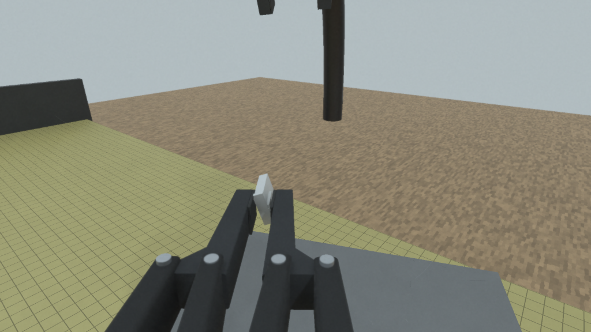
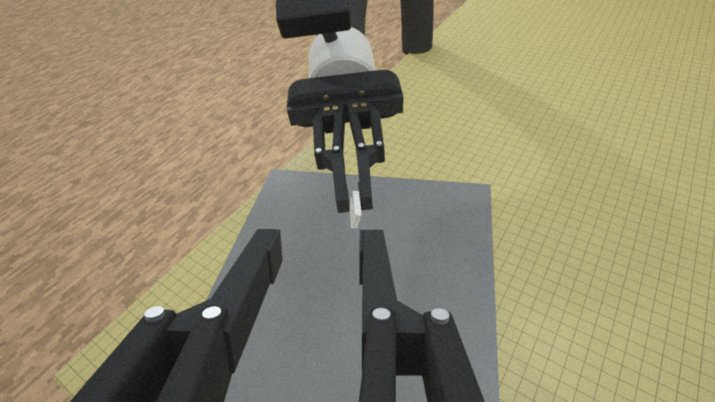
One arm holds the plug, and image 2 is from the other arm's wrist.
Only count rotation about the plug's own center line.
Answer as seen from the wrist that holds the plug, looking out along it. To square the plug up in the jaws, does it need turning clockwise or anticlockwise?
clockwise
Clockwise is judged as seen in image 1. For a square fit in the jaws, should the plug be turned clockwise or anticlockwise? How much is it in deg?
clockwise, 17.4°
